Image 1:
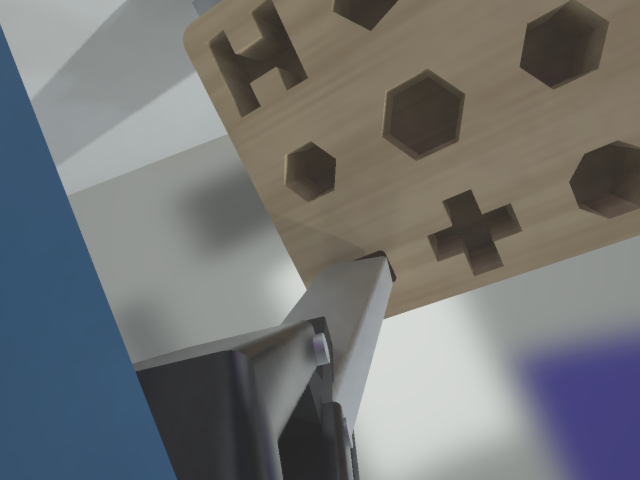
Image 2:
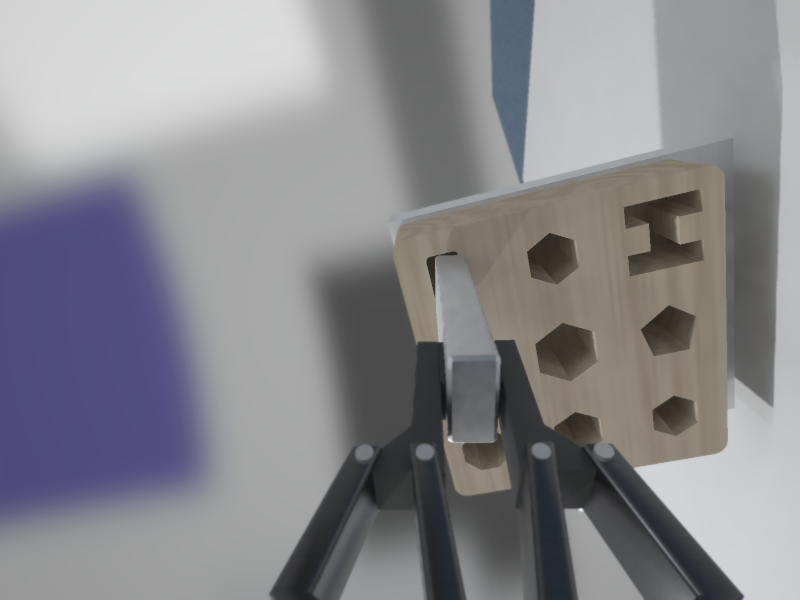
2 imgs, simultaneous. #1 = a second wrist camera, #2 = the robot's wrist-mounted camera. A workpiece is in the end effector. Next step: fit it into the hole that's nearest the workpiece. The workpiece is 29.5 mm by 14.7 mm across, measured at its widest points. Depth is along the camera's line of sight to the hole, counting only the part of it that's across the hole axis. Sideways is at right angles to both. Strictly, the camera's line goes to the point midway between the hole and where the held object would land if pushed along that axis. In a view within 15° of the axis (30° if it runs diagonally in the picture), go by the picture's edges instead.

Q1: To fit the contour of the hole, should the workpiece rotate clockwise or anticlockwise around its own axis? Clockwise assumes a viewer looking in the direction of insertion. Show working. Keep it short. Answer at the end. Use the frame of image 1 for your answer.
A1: Across its tip, its midline runs from [330, 279] to [387, 270]
Matched to the hole, that would run from [332, 285] to [385, 264]
So it's rolled about 12° clockwise
Final answer: anticlockwise

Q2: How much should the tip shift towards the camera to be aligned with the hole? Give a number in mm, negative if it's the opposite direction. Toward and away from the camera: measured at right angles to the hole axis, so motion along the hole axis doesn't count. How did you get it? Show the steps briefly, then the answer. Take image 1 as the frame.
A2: Image 1: tip at [358, 275], hole at [359, 276]
Image 2: tip at [450, 283], hole at [447, 283]
Let g be the gap along the axis, d the offset away from image 1's camera, and s the offset to the right in image 1
s ≈ -0.9 mm
In image 1 it looks -0.2 mm out along the axis: 0.39 g + 0.92 d + 0.01 s = -0.2
In image 2 it looks 0.3 mm out along the axis: 0.33 g - 0.7 d + 0.64 s = 0.3
Solving: g = 1.2 mm, d = -0.7 mm
Final answer: -0.7
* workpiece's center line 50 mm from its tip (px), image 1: [332, 326]
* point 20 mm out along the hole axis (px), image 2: [450, 297]
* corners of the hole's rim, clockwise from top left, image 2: [425, 257], [457, 250], [469, 307], [438, 314]
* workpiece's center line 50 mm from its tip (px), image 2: [458, 324]
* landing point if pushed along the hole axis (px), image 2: [450, 282]
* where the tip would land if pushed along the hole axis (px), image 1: [358, 274]

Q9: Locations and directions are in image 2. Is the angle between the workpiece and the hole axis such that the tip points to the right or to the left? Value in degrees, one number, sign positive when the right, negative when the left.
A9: 0
